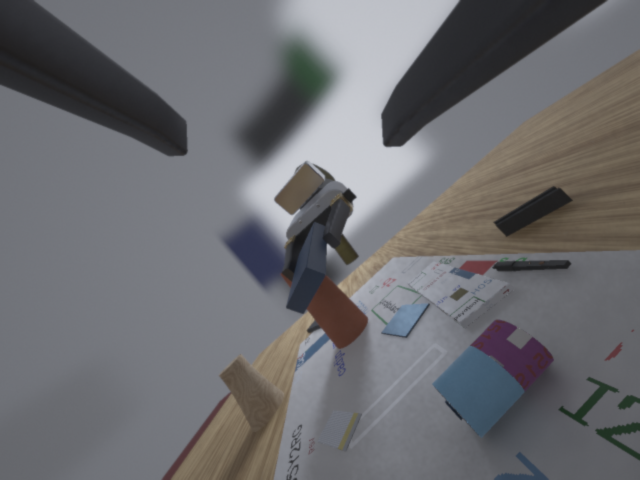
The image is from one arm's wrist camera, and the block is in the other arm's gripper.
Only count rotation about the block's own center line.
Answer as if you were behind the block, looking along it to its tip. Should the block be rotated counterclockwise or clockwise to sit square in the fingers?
Counterclockwise
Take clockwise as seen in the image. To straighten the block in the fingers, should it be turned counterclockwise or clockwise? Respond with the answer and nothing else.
Clockwise
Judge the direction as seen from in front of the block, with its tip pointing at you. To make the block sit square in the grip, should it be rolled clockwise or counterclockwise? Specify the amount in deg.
22° clockwise
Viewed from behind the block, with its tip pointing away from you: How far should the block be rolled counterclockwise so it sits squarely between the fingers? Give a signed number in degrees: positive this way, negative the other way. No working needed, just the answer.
22
